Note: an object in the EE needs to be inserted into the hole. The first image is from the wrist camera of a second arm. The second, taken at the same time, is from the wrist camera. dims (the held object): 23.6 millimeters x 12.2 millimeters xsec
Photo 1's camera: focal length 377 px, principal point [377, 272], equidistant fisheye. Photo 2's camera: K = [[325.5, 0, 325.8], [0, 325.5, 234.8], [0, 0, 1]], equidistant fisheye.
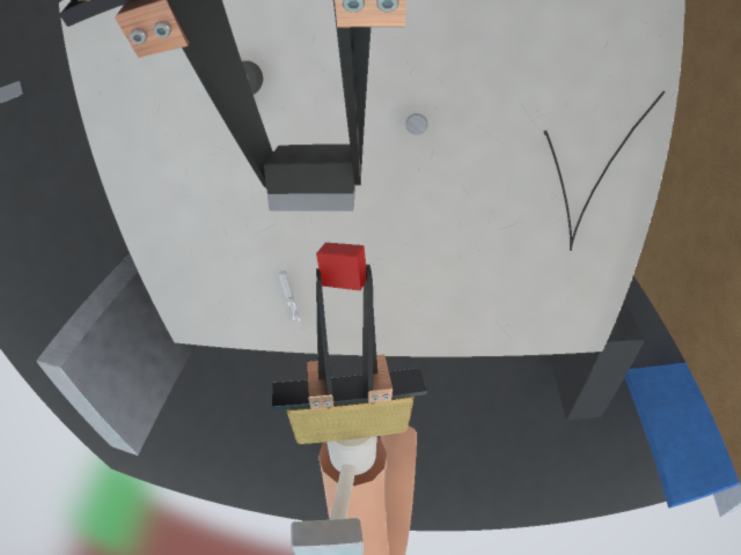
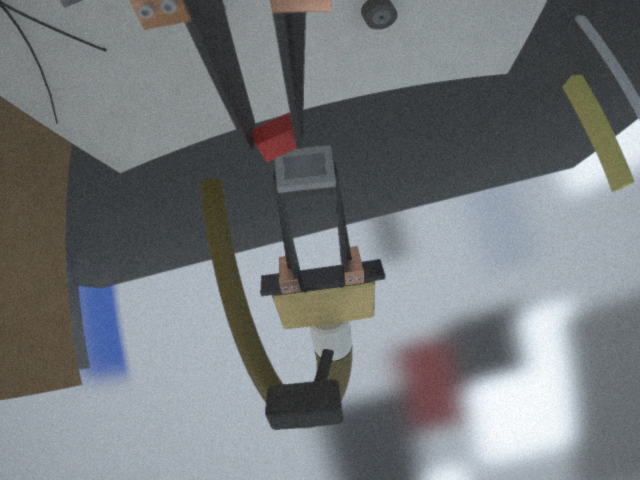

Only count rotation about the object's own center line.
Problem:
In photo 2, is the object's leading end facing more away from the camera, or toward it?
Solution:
Away

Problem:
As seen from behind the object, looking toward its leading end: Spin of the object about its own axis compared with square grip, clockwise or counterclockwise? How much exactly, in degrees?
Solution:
Counterclockwise, 26°
